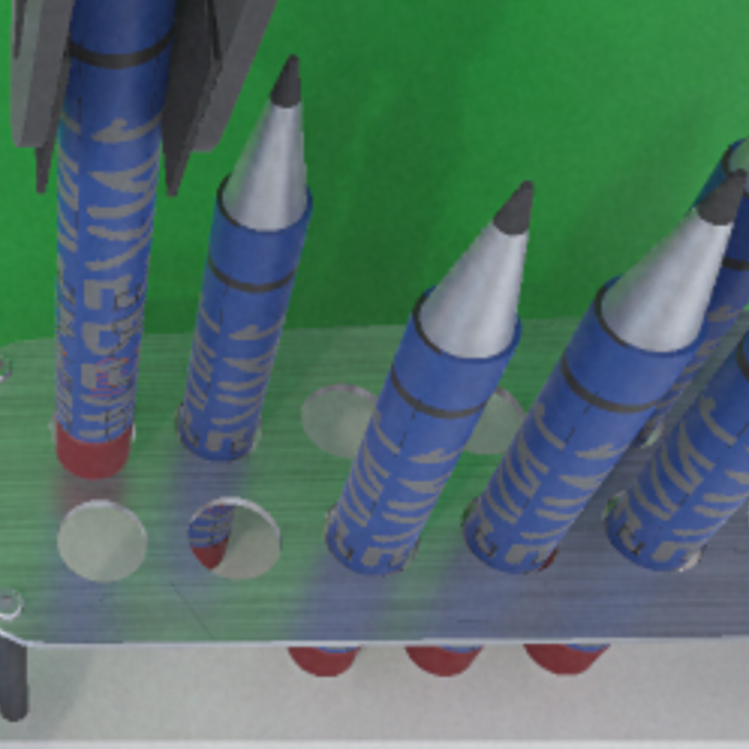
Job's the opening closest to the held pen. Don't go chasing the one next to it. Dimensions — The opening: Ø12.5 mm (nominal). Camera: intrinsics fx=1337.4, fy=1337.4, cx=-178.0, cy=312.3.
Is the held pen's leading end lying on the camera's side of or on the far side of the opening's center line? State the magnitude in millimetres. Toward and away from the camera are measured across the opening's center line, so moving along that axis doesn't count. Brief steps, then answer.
Leading end at (92, 449), opening at (92, 428)
Gap along the axis ≈ 1.5 mm
Pushed straight in, it lands at (91, 455)
Its miss has a component of 26.4 px towards the camera
Scale that way ≈ 5.9 px/mm
Offset = 26.4 / 5.9 = 4.5 mm
Answer: camera's side, 4.5 mm
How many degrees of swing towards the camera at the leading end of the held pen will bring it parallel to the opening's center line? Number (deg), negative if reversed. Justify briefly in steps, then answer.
If it were straight, the held pen would be seen about 29° from end-on
It's seen about 29° from end-on
Its rear end leans 29 - 29 = 0°
Answer: 0
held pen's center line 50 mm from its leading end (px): (103, 240)
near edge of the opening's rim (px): (90, 465)
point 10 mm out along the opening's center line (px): (94, 393)
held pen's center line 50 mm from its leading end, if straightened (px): (103, 240)
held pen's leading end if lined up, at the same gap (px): (92, 423)
